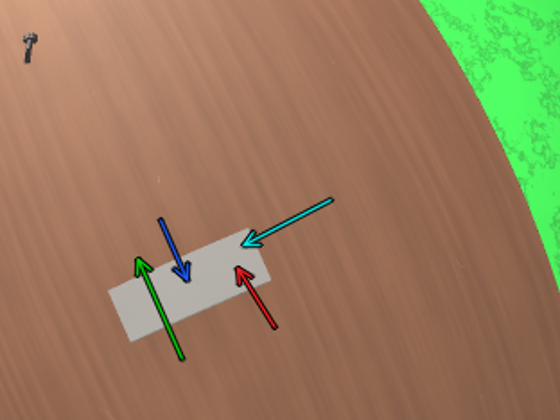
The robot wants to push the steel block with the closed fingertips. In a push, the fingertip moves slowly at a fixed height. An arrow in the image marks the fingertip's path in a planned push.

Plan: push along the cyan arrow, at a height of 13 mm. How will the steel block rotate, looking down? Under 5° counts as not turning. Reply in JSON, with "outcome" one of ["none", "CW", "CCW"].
{"outcome": "none"}
